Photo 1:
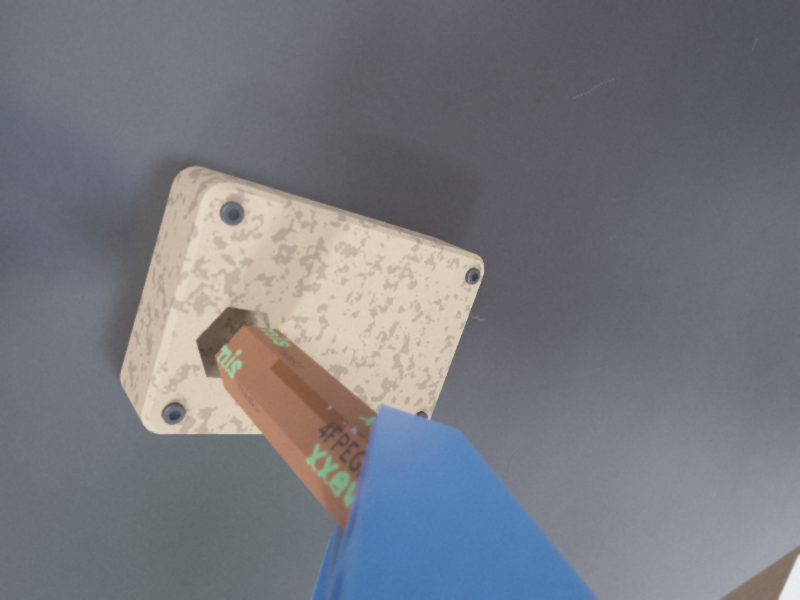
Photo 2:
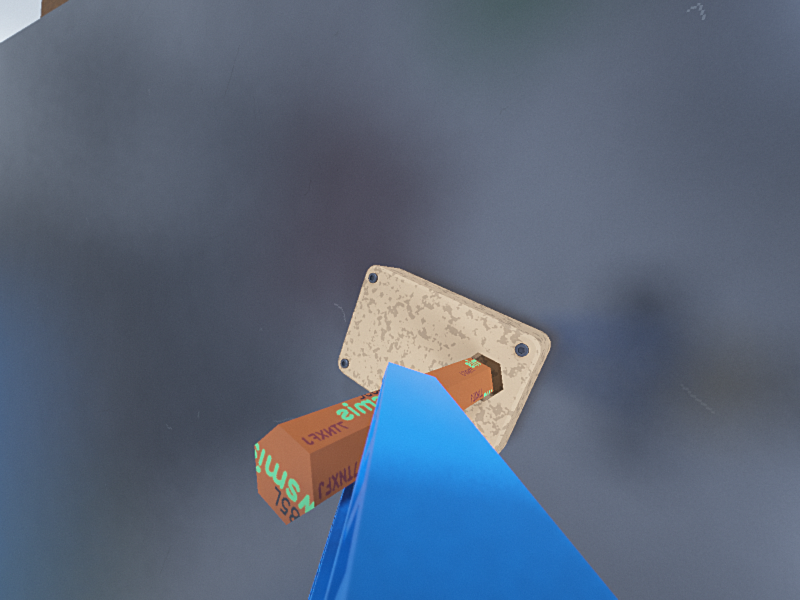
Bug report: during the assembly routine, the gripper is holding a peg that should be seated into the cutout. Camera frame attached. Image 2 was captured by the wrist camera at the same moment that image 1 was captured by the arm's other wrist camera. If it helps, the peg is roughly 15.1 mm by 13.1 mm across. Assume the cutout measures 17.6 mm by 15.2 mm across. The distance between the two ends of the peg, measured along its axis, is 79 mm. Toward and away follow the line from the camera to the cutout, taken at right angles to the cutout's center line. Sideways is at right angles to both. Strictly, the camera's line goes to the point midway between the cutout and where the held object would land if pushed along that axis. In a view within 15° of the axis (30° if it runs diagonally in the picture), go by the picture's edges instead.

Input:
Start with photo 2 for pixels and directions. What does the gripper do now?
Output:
It's lined up and straight, so push it straight in.
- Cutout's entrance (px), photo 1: (237, 344)
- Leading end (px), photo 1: (251, 358)
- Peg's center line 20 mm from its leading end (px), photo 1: (298, 405)
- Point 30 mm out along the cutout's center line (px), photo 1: (306, 414)
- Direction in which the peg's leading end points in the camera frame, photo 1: [-0.58, -0.33, 0.74]
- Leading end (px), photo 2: (473, 379)
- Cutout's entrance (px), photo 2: (480, 376)
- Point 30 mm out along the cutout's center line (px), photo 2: (443, 395)
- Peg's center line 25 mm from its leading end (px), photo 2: (440, 396)
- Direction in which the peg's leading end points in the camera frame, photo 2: [0.54, 0.00, 0.84]
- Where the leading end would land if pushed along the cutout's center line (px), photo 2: (480, 376)
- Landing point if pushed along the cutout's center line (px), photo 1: (238, 345)
